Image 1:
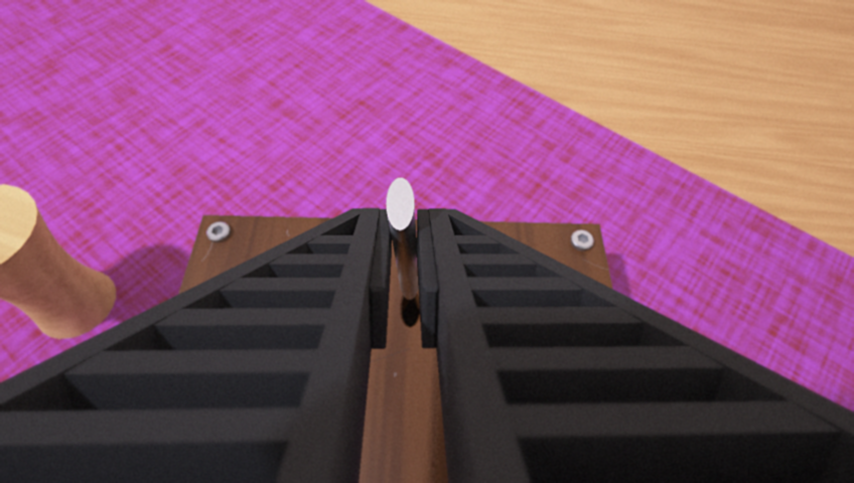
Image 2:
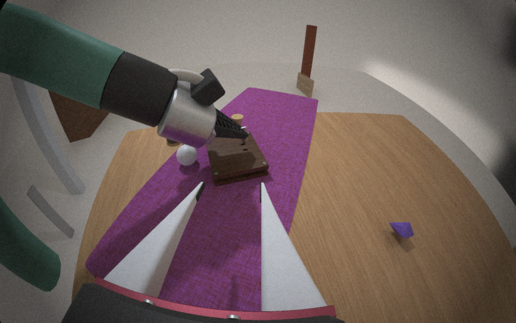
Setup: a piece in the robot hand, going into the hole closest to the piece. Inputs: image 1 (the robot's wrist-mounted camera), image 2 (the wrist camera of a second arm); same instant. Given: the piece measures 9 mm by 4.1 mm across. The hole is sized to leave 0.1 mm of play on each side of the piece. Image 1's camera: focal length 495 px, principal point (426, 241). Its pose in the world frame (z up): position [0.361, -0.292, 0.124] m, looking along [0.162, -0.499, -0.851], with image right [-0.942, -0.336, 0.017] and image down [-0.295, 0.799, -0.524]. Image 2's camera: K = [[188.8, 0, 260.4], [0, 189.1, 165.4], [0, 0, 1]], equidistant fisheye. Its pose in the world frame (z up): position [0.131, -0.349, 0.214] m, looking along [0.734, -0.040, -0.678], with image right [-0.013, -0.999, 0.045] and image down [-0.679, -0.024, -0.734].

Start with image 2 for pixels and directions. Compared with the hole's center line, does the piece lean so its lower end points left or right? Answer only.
Right

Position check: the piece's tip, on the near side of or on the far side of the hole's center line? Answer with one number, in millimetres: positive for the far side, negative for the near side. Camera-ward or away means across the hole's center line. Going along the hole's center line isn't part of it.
0.1

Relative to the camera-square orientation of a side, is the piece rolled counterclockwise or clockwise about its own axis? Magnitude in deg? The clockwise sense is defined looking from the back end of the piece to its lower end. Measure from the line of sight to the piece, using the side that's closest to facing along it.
Unclear from this view: probably between 3 degrees counterclockwise and 73 degrees counterclockwise. A closer look or another angle would help.

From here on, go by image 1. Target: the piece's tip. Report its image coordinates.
(409, 278)

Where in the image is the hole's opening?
(410, 307)

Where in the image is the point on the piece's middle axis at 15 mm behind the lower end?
(405, 245)

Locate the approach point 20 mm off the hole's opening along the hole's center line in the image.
(409, 263)

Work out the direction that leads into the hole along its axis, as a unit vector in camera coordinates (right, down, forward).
[-0.02, 0.52, 0.85]

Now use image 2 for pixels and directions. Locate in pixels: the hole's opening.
(245, 149)

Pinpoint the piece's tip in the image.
(245, 142)

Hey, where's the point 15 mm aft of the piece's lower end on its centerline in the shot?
(244, 135)

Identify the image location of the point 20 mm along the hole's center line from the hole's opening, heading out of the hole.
(245, 139)

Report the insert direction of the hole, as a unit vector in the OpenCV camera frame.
[-0.04, 0.73, 0.68]

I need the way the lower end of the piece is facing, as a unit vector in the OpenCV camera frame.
[0.05, 0.73, 0.68]

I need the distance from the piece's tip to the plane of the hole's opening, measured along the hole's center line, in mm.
13.9

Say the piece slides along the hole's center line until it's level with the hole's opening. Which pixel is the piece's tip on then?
(245, 149)

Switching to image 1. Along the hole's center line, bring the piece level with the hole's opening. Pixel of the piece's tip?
(410, 306)
